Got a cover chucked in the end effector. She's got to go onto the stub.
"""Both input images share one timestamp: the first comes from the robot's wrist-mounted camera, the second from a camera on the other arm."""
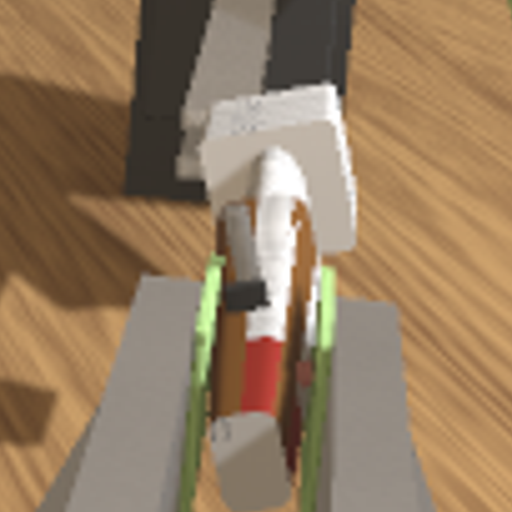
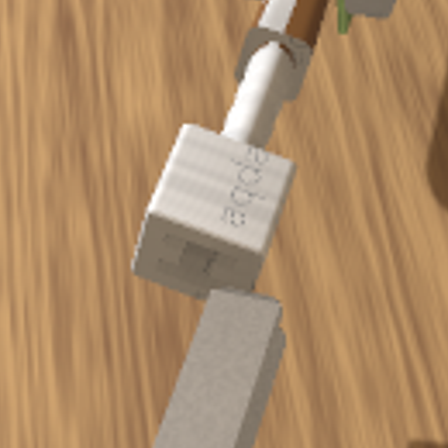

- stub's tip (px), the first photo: (215, 150)
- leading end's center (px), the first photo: (282, 154)
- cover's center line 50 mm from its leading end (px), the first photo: (261, 357)
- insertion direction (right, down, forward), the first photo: [0.07, -0.18, 0.98]
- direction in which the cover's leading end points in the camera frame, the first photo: [0.07, -0.18, 0.98]
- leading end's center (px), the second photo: (195, 265)
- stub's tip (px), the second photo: (252, 306)
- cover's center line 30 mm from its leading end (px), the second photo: (272, 65)
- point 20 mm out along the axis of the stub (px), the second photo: (302, 163)
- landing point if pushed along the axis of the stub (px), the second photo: (187, 286)
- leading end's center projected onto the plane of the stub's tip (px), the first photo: (283, 145)
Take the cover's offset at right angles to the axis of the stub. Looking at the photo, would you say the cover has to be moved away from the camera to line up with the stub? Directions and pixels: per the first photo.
Yes
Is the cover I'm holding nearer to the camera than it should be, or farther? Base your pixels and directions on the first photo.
It's nearer than it should be.
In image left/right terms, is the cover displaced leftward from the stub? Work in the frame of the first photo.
No
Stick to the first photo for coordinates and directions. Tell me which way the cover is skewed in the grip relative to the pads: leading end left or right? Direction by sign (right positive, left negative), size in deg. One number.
0
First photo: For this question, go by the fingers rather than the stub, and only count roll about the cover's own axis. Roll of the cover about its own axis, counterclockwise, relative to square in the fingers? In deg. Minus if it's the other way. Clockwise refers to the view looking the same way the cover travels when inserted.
17
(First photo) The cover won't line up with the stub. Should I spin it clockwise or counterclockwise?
Spin it 17° clockwise.
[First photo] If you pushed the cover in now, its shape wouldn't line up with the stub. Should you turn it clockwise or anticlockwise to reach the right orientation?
Turn it clockwise.
